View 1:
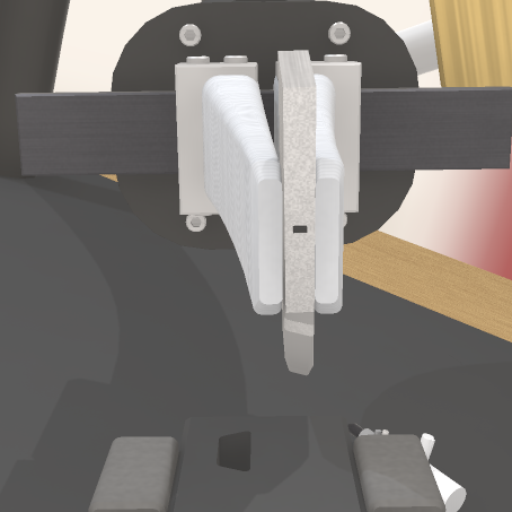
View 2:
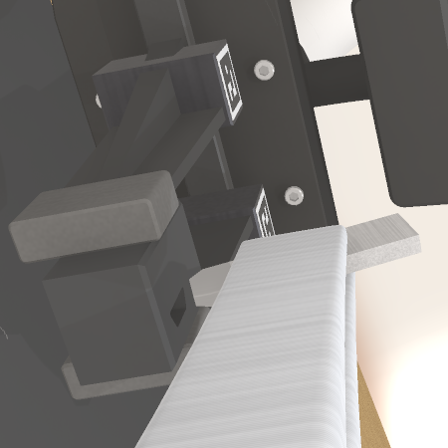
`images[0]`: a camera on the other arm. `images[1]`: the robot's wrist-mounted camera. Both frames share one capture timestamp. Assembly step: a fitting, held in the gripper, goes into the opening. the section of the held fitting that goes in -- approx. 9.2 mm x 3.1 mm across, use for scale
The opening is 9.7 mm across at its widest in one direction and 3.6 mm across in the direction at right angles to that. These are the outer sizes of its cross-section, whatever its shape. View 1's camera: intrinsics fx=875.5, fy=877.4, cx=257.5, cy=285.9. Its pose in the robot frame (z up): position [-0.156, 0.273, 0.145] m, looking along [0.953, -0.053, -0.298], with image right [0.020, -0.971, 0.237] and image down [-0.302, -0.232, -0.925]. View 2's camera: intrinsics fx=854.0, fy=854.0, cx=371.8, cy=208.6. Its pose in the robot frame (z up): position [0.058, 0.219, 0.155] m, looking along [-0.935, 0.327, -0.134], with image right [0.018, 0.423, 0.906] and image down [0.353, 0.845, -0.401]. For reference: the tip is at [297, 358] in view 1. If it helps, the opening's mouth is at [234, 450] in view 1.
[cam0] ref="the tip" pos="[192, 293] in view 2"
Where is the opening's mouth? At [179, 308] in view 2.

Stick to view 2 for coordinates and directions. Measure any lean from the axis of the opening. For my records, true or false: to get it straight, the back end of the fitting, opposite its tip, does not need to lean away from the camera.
True
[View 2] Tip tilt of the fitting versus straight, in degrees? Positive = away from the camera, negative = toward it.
-16.6°
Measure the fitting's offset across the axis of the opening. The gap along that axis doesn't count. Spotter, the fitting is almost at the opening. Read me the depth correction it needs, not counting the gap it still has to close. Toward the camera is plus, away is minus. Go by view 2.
-12.8 mm
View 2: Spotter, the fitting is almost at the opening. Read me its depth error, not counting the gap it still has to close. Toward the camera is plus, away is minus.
+12.8 mm
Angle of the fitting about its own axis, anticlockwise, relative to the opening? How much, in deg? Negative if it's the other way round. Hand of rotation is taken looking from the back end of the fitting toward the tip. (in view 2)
1.4
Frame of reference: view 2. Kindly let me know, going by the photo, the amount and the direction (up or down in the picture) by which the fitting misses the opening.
Up, 1.9 mm
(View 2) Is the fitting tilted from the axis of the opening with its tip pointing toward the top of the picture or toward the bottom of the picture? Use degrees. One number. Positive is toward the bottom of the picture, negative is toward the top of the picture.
6.8
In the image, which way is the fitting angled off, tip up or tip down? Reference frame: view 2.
Tip down
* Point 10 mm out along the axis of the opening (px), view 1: [232, 363]
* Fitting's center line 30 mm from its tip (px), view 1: [296, 120]
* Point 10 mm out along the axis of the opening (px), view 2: [237, 298]
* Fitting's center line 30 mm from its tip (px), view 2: [378, 240]
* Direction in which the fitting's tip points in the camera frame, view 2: [-0.94, 0.26, -0.22]
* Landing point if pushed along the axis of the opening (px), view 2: [151, 300]
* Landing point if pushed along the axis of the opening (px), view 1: [297, 409]
